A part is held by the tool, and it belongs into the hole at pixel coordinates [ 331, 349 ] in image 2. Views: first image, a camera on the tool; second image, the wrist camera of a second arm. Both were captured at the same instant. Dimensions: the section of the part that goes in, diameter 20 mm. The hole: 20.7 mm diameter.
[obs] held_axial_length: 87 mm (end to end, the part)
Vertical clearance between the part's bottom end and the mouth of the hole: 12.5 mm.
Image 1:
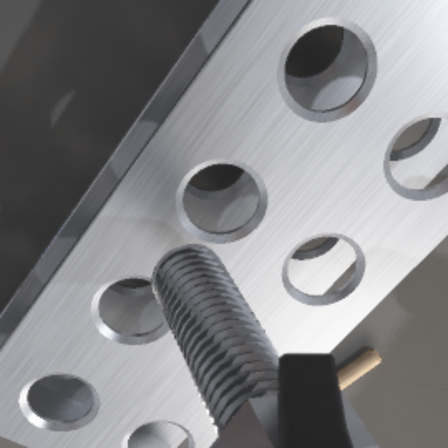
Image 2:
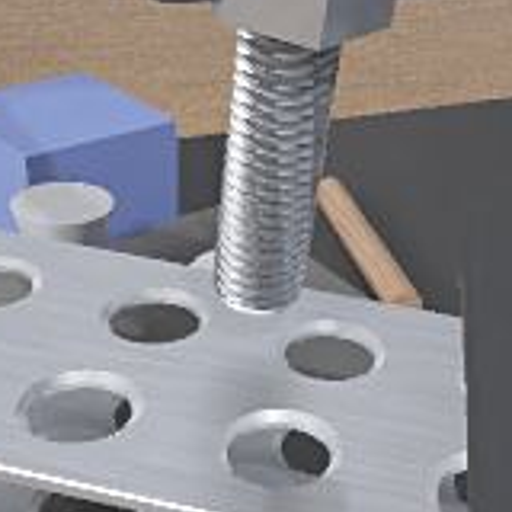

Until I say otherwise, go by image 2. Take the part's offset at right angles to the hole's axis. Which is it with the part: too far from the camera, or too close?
Too far from the camera, 4.4 mm.
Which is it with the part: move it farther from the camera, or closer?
Move it closer to the camera, 4.4 mm.
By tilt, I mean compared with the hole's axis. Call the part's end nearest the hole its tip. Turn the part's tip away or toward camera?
toward
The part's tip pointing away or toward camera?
away
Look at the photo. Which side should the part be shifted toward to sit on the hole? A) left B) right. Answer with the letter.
B
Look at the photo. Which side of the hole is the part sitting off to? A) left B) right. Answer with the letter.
A
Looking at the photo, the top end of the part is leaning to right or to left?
right
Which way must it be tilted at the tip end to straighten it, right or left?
right
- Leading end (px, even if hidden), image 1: [187, 275]
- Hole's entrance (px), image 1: [222, 202]
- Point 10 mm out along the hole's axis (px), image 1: [225, 220]
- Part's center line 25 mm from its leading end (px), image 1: [215, 328]
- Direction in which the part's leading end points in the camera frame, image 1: [-0.32, -0.59, 0.74]
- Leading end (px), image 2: [257, 287]
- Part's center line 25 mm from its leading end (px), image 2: [269, 197]
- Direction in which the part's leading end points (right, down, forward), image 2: [-0.19, 0.75, 0.63]
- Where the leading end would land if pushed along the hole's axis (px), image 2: [255, 335]
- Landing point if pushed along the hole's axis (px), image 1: [184, 251]
